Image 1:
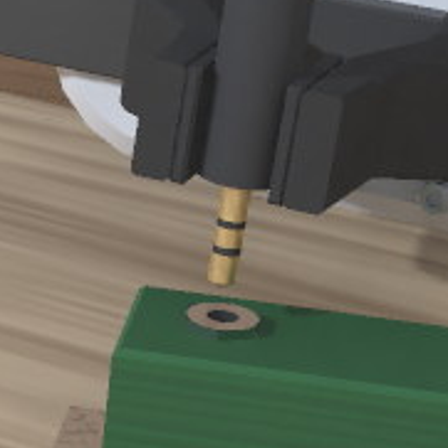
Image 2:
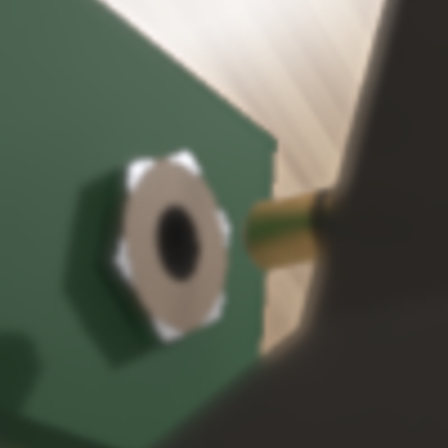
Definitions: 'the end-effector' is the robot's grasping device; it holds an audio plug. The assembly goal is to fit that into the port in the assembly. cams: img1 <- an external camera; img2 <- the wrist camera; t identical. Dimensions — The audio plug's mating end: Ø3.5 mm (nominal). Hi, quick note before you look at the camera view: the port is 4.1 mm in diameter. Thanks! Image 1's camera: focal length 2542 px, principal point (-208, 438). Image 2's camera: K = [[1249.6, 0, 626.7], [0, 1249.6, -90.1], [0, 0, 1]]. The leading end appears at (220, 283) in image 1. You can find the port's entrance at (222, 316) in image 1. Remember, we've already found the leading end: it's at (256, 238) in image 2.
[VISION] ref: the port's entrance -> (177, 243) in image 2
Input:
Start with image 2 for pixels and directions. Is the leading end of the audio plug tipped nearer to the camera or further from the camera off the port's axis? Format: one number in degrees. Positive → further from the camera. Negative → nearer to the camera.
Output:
+3.4

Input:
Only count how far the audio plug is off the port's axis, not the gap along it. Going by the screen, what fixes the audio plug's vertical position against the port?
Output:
Bring it higher

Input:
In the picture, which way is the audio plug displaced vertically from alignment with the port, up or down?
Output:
Down
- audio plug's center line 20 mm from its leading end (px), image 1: (247, 130)
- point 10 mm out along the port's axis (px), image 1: (231, 242)
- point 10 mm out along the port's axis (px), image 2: (350, 201)
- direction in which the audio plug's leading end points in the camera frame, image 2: [-0.94, 0.25, 0.24]
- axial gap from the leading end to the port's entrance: 4 mm
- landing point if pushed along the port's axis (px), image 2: (185, 255)
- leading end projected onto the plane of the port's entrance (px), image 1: (216, 314)
